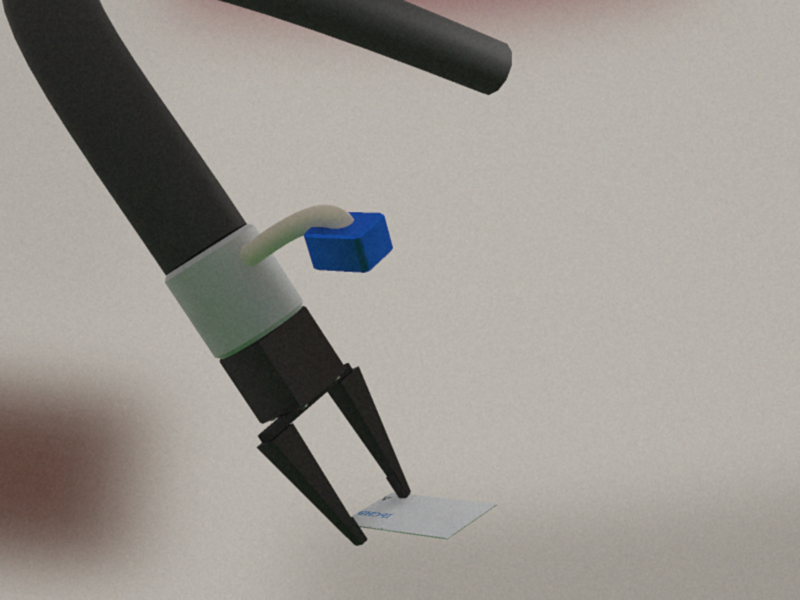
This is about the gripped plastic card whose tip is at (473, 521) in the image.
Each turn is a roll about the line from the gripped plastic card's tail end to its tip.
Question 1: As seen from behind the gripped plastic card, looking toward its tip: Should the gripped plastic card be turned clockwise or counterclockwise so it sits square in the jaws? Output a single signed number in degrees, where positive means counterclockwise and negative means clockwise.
-14
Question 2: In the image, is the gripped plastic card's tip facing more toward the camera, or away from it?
toward
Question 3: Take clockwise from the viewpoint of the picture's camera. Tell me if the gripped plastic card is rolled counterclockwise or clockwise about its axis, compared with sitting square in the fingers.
clockwise
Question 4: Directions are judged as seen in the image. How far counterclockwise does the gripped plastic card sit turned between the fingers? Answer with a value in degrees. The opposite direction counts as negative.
-14
